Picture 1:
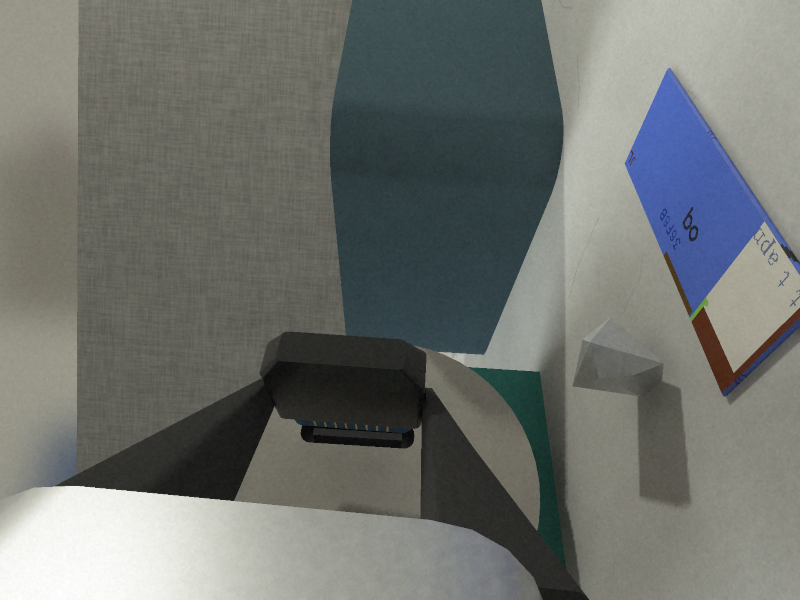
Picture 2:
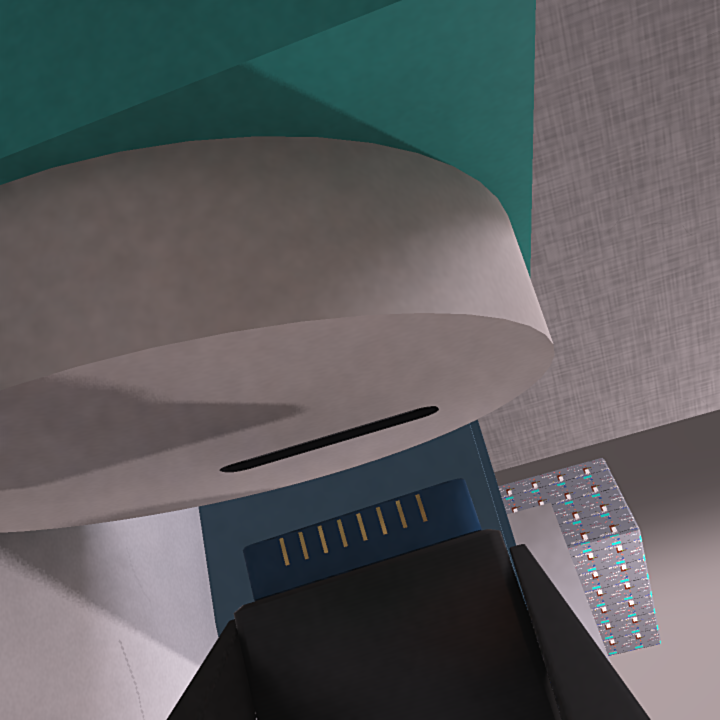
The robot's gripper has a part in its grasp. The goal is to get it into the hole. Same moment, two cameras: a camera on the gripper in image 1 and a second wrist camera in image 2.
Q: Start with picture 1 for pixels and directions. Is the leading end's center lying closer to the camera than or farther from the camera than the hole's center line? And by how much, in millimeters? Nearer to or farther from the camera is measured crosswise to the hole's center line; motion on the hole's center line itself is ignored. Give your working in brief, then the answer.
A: Picture 1: leading end at (353, 417), hole at (357, 433)
Picture 2: leading end at (352, 514), hole at (327, 440)
Let g be the gap along the axis, d the offset away from picture 1's camera, and s the offset to the right in picture 1
s ≈ -0.9 mm
In picture 1 it looks 4.1 mm out along the axis: 0.37 g + 0.93 d + 0.01 s = 4.1
In picture 2 it looks 10.4 mm out along the axis: 0.98 g + 0.18 d + 0.07 s = 10.4
Solving: g = 10.6 mm, d = 0.2 mm
=> Farther, 0.2 mm

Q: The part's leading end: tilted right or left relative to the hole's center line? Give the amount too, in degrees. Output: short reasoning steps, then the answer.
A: Leading end at (353, 417)
30 mm back along its center line: (343, 363)
If it were straight, that would be at (349, 361)
The difference has a component of 6.0 px left
At about 4.59 px/mm, that's 6.0 / 4.59 = 1.3 mm
Its back end leans asin(1.3 / 30) = 2° that way, so its leading end points right
=> Right, 2 degrees

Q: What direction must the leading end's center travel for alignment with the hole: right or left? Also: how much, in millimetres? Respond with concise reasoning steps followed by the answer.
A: Leading end at (353, 417), hole at (357, 433)
Gap along the axis ≈ 10.6 mm
Pushed straight in, it lands at (354, 432)
Its miss has a component of 3.3 px left
Scale that way ≈ 3.54 px/mm
Offset = 3.3 / 3.54 = 0.9 mm
=> Right, 0.9 mm

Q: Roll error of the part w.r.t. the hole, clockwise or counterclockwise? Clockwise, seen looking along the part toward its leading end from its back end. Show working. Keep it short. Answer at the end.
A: Across its leading end, its midline runs from (295, 412) to (412, 422)
Matched to the hole, that would run from (294, 414) to (412, 420)
So it's rolled about 2° clockwise
=> Clockwise

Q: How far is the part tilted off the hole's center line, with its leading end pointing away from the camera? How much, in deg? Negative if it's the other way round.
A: 1
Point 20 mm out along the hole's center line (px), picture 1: (356, 402)
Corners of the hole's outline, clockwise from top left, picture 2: (212, 469), (435, 403), (441, 412), (233, 473)
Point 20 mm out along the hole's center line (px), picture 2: (363, 586)
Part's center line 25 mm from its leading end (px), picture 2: (408, 711)
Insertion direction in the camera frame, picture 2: [-0.24, -0.93, 0.29]
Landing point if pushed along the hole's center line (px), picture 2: (334, 438)
